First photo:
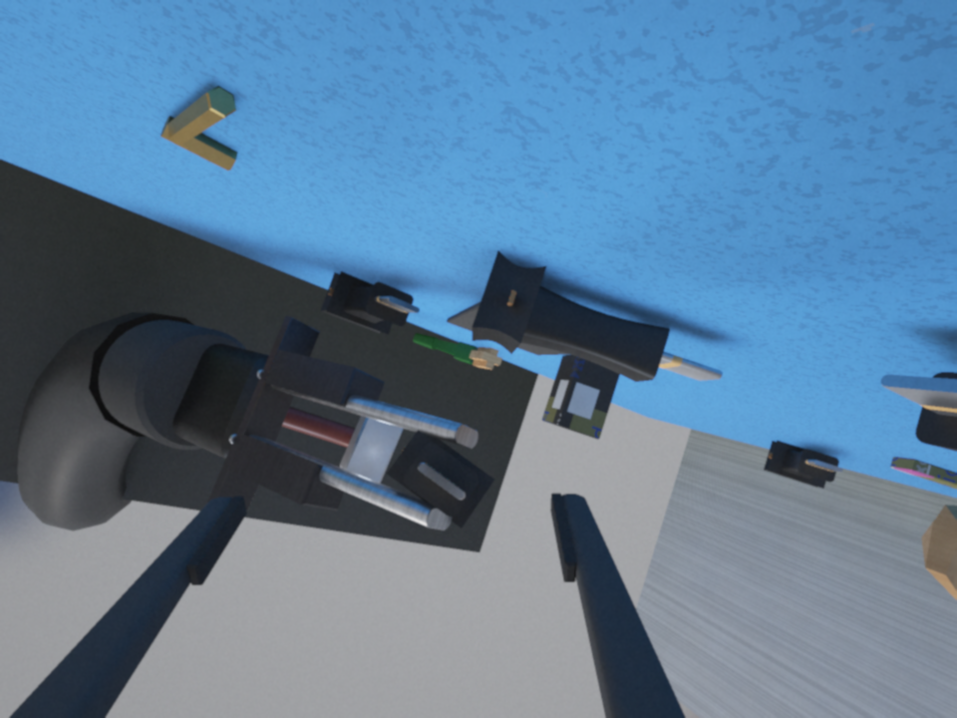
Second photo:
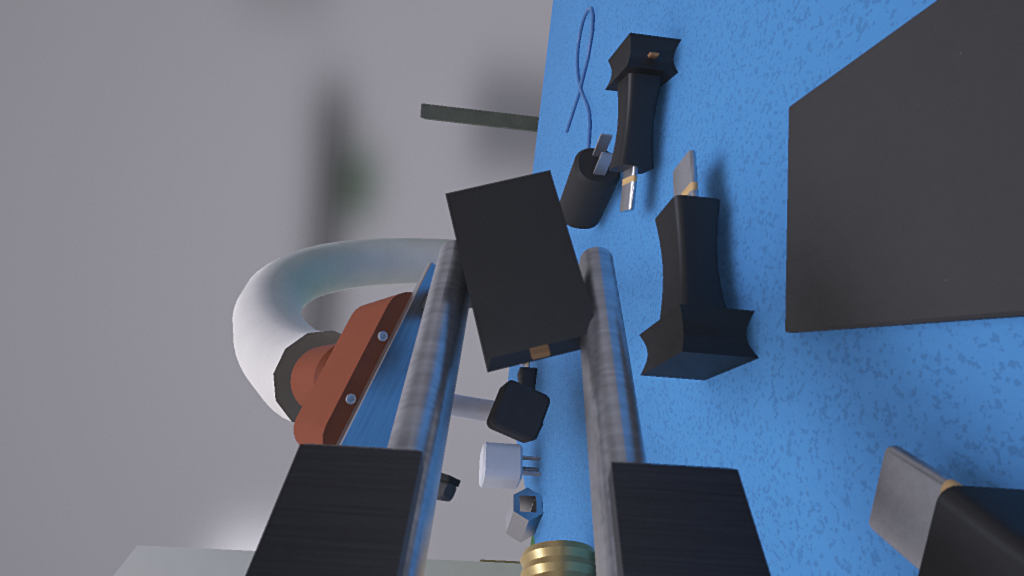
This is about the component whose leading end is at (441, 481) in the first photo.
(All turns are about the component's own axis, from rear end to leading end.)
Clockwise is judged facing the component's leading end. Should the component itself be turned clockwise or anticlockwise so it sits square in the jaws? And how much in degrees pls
17° anticlockwise

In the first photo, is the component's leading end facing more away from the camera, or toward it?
toward

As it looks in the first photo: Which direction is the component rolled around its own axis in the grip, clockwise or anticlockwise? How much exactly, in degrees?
17° clockwise

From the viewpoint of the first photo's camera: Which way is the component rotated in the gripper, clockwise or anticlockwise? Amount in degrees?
17° clockwise

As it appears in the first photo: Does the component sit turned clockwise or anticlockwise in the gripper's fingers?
clockwise
